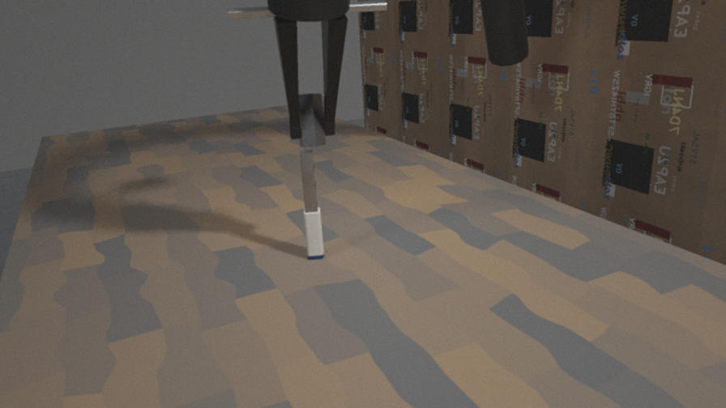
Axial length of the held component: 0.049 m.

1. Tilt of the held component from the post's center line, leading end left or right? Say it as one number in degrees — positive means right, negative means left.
-0.7
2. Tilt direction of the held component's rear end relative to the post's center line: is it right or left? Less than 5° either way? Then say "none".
none
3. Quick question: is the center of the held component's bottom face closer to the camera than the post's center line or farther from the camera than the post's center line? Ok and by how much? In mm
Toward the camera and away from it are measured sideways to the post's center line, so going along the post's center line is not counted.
Unclear from this view: probably between 3 mm closer and 14 mm farther. I'd look again from closer, or from another side.
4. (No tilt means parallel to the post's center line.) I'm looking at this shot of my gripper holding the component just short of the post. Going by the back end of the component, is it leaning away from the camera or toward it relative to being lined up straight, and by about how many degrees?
Away from the camera, 14.3°
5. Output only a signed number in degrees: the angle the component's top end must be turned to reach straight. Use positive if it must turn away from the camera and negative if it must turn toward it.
-14.3
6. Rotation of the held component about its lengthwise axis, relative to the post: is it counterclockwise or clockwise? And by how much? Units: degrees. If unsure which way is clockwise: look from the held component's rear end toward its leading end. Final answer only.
clockwise, 14.8°
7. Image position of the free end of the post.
(306, 151)
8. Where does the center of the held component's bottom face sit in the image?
(312, 146)
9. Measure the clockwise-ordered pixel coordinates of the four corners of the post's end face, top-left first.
(300, 150), (312, 149), (312, 152), (299, 153)
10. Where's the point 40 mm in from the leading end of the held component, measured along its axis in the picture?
(309, 104)
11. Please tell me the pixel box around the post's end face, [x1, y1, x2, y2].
[299, 149, 312, 153]
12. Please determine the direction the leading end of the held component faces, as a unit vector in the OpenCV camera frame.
[0.07, 0.99, 0.10]
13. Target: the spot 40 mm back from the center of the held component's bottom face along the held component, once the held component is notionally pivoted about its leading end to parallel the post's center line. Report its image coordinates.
(309, 104)
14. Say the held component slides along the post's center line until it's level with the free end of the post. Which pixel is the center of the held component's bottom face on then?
(313, 151)
